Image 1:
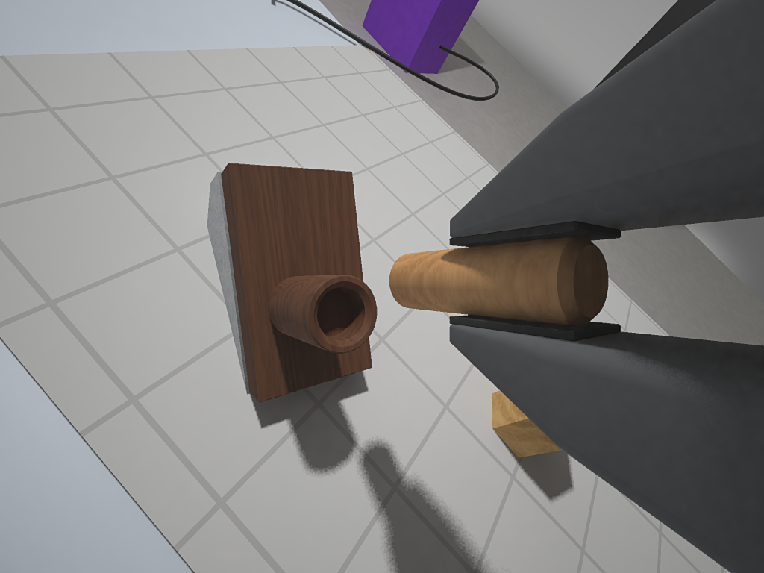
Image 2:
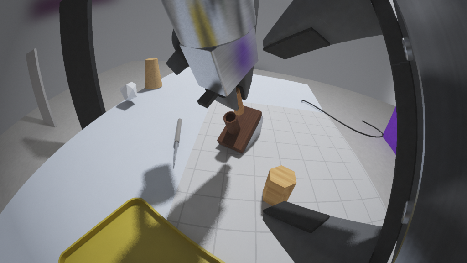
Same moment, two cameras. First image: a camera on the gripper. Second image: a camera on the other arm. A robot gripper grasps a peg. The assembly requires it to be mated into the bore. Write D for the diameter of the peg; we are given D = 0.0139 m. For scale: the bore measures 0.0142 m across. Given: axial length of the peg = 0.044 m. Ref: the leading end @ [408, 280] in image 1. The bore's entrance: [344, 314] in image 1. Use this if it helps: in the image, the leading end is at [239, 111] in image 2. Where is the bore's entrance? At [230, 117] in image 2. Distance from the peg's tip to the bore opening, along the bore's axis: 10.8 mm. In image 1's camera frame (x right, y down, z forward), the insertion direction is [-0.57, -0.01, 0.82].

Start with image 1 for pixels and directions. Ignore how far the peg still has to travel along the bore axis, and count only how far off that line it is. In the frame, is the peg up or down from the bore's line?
It's up from the line in the frame.

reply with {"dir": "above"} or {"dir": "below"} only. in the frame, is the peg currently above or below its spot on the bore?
{"dir": "above"}

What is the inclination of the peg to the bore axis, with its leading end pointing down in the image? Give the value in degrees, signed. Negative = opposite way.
0

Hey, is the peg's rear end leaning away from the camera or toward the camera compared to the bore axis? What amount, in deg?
0°

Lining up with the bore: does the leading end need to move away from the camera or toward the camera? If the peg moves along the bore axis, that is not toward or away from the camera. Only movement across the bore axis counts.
toward

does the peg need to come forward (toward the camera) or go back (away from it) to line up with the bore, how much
forward, 12 mm
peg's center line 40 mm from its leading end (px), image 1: [562, 281]
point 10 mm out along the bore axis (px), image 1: [364, 317]
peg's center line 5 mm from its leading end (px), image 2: [238, 109]
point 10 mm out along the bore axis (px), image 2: [228, 113]
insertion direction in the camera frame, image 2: [0.18, 0.48, 0.86]
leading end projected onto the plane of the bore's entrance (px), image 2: [240, 116]
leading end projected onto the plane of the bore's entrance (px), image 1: [384, 280]

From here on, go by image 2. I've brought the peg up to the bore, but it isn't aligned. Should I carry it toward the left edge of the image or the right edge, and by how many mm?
The left edge, 15 mm

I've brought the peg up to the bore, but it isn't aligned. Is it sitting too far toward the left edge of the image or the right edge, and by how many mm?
The right edge, 15 mm
